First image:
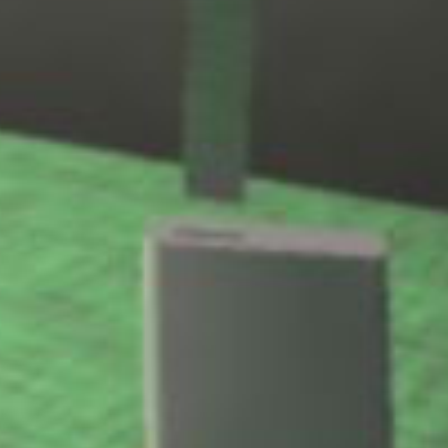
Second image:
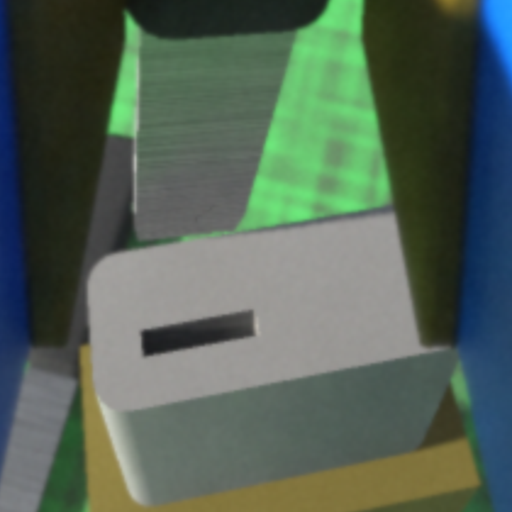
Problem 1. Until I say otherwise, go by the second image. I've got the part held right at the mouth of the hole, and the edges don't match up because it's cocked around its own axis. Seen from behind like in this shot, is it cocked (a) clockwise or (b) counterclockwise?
a

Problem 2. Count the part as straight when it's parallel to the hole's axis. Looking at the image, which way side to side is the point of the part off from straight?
Left

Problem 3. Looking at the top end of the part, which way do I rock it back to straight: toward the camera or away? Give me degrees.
Away from the camera, 6°

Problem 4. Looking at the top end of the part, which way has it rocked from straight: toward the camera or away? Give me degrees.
Toward the camera, 6°

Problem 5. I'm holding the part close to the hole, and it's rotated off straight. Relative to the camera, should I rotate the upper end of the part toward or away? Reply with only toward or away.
away

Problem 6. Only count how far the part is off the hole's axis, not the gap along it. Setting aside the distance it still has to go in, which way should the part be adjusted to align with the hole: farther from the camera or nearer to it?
Nearer
